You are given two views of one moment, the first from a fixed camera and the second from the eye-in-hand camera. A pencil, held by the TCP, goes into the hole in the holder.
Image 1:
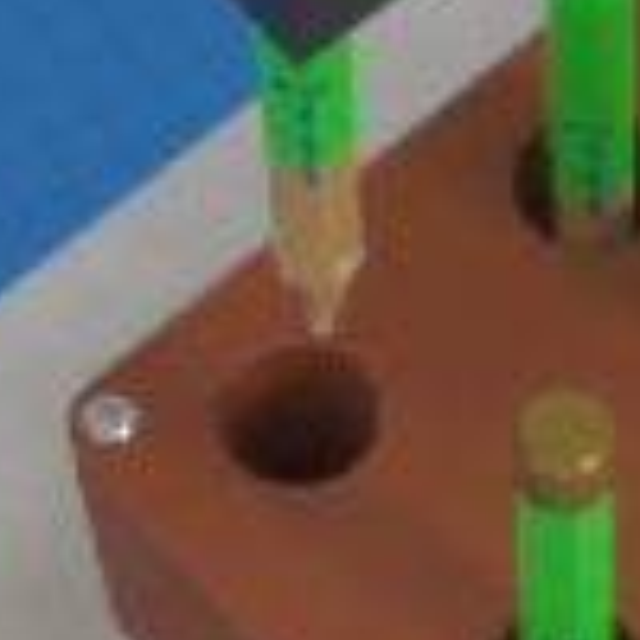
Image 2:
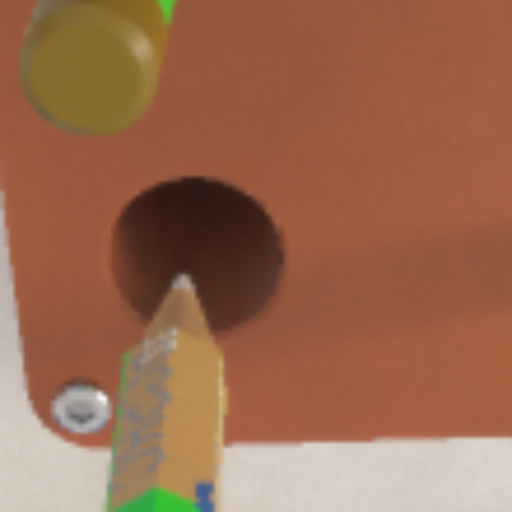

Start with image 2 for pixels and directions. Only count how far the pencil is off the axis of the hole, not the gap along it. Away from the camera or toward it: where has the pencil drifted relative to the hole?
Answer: Toward it

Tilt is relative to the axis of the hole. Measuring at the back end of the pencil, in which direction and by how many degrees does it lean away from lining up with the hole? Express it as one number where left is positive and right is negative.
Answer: -2°

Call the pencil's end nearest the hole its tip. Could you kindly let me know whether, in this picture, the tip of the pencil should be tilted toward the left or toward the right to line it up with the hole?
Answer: The tip should be tilted toward the right.

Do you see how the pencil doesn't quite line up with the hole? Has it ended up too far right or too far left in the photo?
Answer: It's ended up too far left.

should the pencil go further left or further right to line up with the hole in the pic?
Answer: further right

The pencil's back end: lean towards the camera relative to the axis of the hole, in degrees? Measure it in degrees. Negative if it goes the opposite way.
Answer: 0

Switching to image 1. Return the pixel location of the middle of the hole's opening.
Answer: (299,412)

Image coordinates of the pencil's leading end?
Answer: (323,333)

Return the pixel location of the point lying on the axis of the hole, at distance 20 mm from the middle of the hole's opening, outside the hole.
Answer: (287,324)

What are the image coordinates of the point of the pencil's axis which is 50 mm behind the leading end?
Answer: (306,96)

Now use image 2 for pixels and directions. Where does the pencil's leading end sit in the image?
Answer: (183,279)

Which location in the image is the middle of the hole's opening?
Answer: (195,260)

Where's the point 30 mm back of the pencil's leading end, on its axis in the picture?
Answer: (169,444)

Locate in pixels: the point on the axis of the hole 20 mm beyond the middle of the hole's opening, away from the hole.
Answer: (179,357)

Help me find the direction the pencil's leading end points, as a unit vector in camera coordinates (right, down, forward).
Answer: [-0.04, -0.49, 0.87]

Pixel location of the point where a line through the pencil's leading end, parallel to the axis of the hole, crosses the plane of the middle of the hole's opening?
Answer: (193,220)

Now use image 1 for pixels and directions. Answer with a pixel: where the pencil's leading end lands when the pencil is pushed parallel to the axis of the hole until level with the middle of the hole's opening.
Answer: (330,388)

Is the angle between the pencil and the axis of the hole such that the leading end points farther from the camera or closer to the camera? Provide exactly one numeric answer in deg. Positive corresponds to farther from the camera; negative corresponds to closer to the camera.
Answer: 2

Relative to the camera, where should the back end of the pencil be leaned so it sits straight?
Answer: Away from the camera
